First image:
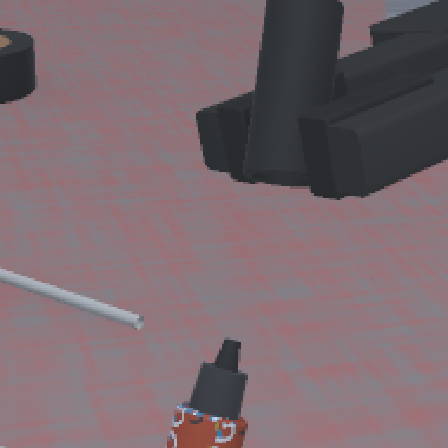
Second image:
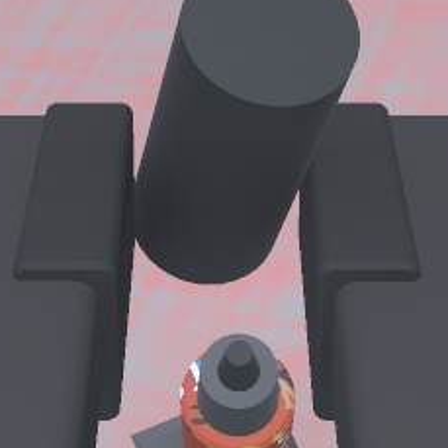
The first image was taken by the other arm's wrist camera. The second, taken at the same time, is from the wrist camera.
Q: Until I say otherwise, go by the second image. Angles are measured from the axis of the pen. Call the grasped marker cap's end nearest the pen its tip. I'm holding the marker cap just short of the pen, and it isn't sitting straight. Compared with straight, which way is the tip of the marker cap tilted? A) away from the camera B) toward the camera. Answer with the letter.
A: B
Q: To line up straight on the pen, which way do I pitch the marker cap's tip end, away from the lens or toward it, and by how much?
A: Away from the lens, 2°
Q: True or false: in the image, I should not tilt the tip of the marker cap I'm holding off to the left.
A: True
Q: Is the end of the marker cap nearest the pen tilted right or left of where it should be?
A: left
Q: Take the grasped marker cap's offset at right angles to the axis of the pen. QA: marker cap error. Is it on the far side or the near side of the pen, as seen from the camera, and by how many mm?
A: Far side, 1.8 mm
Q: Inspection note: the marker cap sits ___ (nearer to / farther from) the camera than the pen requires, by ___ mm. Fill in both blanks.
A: Farther from, 1.8 mm
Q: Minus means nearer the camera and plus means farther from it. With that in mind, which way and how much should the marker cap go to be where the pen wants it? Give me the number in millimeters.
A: -1.8 mm
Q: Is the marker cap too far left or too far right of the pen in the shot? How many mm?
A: Left, 3.7 mm
